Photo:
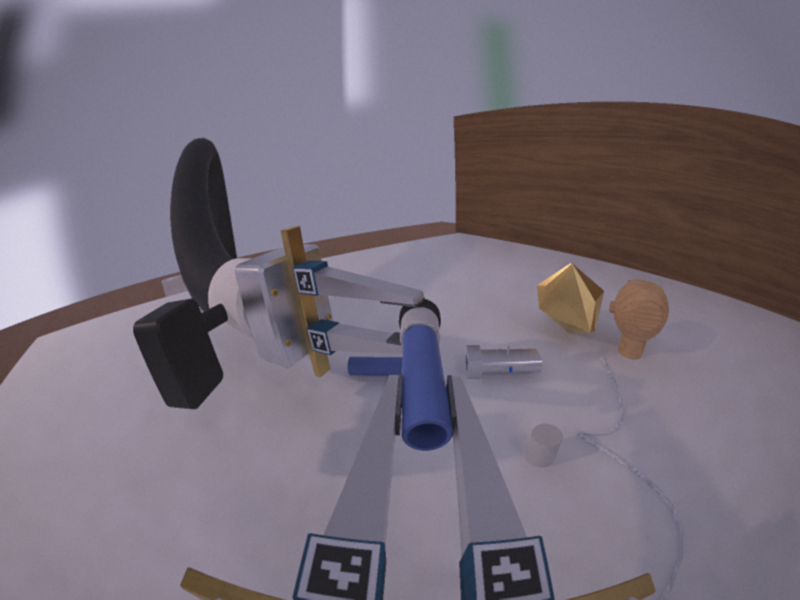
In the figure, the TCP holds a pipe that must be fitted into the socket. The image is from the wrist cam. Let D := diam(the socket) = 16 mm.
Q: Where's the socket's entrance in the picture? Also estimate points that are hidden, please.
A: (419,339)
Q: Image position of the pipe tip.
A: (420,340)
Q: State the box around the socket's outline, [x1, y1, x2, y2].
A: [402, 324, 437, 353]
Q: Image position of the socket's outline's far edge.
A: (420,353)
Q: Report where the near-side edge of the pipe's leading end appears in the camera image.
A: (420,325)
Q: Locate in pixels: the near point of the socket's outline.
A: (419,324)
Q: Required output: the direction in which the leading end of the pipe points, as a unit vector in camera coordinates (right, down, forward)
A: [0.01, -0.43, 0.90]
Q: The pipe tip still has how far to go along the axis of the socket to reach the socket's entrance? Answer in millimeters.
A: 7.4 mm
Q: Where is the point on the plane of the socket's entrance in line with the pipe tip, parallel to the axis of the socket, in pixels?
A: (420,331)
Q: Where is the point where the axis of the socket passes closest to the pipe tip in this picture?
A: (419,348)
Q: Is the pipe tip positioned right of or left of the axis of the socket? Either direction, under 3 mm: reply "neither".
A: neither
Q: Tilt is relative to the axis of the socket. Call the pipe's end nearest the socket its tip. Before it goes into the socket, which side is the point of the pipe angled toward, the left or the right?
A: It's angled toward the left.
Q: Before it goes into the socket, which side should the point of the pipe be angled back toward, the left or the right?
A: It should be angled back toward the right.
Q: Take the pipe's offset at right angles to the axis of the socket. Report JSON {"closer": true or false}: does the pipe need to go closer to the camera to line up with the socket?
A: {"closer": false}
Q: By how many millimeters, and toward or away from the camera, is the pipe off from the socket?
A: 4.1 mm toward the camera.
